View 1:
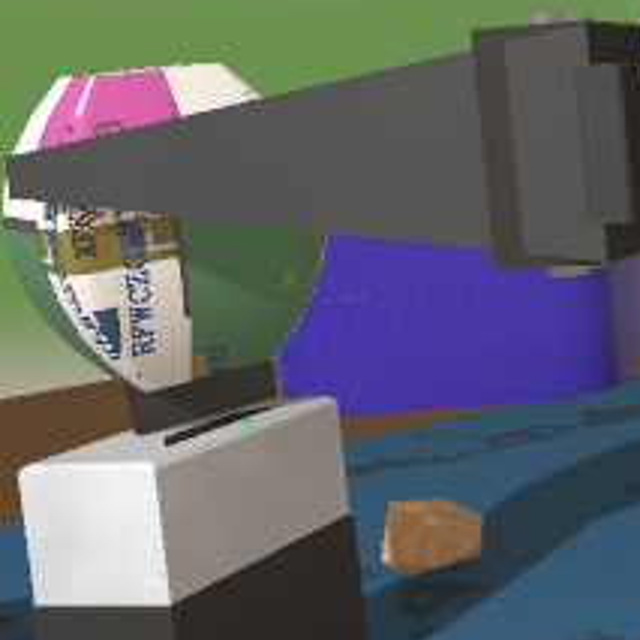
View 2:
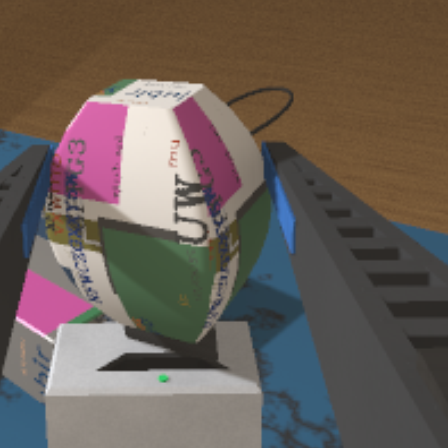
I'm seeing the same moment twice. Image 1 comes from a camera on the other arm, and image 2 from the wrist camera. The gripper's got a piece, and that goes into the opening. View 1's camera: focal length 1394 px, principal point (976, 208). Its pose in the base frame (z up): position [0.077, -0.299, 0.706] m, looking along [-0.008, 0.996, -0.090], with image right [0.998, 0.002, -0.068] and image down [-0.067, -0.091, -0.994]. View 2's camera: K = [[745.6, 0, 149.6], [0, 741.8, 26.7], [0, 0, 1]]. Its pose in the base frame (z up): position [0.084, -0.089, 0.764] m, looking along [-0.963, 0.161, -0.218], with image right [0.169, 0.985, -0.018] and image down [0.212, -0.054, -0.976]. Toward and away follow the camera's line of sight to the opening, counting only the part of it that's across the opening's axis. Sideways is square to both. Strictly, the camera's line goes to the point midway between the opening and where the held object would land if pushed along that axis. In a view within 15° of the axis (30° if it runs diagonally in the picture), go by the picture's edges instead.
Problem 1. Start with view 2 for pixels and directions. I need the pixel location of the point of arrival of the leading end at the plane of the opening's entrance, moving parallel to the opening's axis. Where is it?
(174, 349)
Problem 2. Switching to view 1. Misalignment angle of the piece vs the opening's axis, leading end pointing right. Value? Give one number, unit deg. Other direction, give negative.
3
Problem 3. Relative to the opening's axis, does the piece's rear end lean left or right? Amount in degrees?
Left, 3°
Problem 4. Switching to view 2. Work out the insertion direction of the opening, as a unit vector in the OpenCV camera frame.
[0.02, 0.98, 0.22]
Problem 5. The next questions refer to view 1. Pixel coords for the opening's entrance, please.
(214, 424)
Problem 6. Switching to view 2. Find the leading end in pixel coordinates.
(174, 345)
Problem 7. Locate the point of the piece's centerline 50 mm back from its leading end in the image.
(151, 137)
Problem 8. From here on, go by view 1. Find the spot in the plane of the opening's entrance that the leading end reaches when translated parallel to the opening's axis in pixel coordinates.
(205, 421)
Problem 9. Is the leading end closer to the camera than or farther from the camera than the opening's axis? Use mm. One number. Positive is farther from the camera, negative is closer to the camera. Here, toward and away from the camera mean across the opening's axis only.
4.6
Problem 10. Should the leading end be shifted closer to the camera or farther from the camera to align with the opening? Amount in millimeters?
Closer, 4.6 mm
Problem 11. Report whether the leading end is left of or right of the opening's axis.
Left
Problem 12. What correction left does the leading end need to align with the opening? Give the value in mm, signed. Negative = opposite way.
-1.3
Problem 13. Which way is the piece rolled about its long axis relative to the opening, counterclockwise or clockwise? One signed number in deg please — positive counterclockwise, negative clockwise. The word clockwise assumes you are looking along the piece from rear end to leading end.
-30
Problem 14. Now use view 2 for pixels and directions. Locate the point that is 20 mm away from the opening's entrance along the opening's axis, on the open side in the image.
(161, 279)
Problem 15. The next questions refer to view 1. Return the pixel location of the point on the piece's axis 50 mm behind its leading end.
(152, 129)
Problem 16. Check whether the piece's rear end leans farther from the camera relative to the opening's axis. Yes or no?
No
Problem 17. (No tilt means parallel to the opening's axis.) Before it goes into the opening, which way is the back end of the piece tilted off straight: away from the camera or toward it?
The back end is tilted 4° toward the camera.
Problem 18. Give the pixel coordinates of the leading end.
(204, 415)
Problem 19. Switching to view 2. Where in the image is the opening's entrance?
(162, 361)
